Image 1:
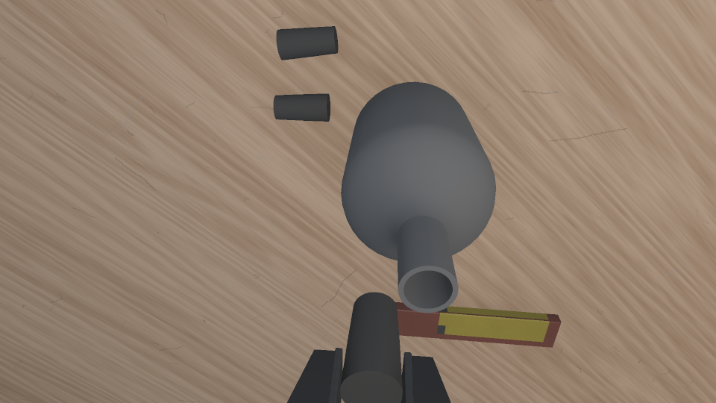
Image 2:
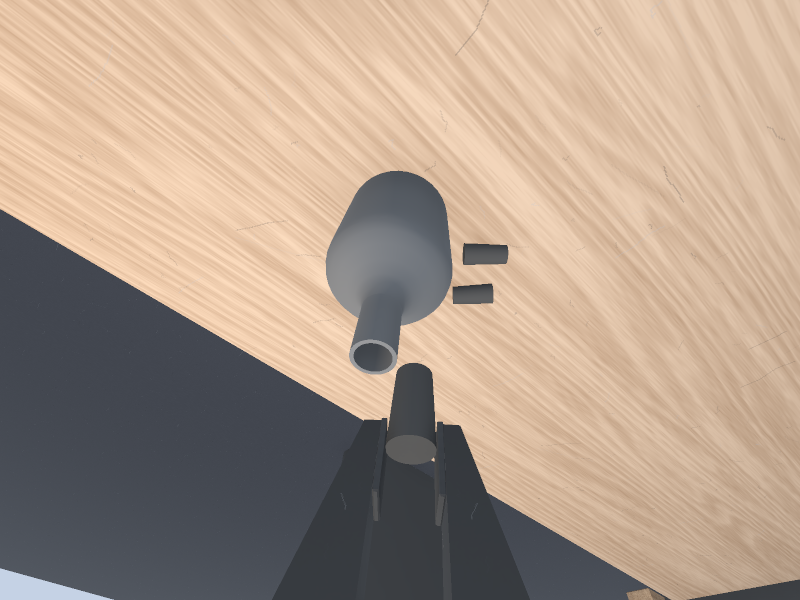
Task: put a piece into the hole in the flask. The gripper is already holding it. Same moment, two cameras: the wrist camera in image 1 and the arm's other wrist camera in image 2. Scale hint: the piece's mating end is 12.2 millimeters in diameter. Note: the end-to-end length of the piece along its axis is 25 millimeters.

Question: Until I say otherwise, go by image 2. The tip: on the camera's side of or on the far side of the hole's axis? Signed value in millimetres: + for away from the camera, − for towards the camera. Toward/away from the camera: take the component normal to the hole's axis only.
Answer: -2.1

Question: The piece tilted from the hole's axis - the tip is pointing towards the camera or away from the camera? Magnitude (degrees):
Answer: 0 degrees
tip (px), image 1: (375, 309)
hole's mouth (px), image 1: (428, 290)
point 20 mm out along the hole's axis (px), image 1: (434, 347)
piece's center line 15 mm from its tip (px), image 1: (373, 355)
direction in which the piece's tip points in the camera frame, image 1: [0.07, -0.47, 0.88]
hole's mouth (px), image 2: (373, 357)
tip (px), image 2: (414, 375)
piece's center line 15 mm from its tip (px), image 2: (412, 416)
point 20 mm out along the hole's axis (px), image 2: (363, 407)
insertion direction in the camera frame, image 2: [0.07, -0.58, 0.81]
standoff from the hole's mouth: 7.7 mm
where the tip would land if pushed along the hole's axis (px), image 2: (415, 358)
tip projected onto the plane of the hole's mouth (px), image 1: (376, 289)
